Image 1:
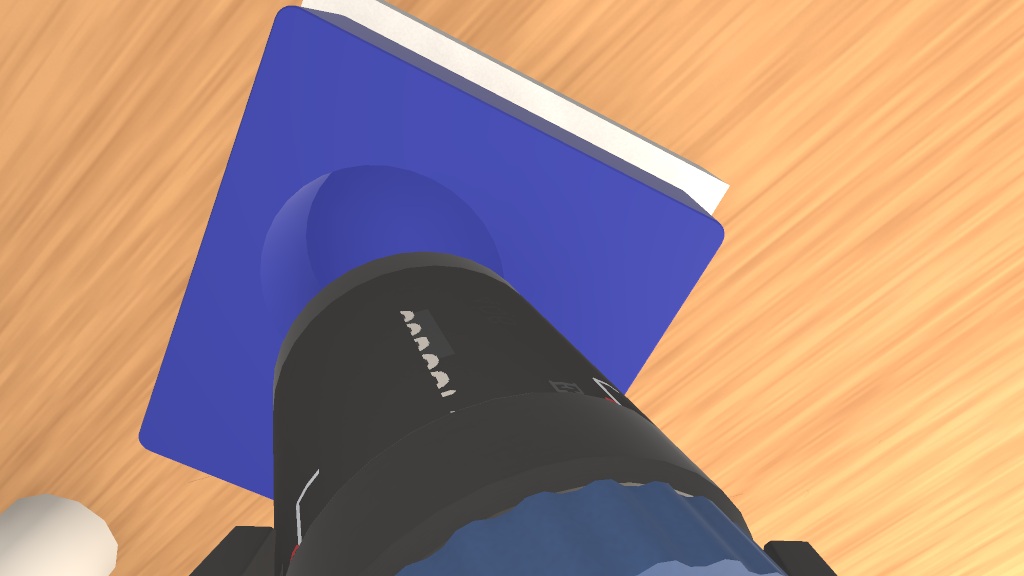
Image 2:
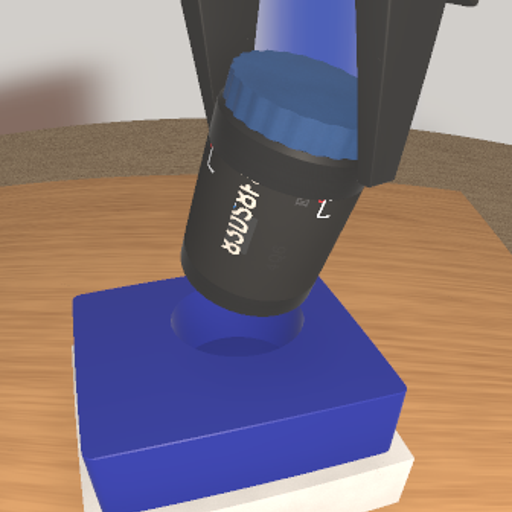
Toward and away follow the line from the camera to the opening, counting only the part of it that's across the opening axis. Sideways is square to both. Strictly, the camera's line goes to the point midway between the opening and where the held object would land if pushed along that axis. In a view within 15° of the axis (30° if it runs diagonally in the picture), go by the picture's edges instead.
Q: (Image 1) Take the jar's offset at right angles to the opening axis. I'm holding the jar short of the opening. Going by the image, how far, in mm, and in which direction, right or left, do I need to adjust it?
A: 17.0 mm, left
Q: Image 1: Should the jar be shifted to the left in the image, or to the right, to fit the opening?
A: It should be shifted to the left.
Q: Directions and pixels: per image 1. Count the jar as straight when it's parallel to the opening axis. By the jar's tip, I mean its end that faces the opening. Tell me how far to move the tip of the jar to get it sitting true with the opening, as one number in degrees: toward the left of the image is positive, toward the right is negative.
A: -19°
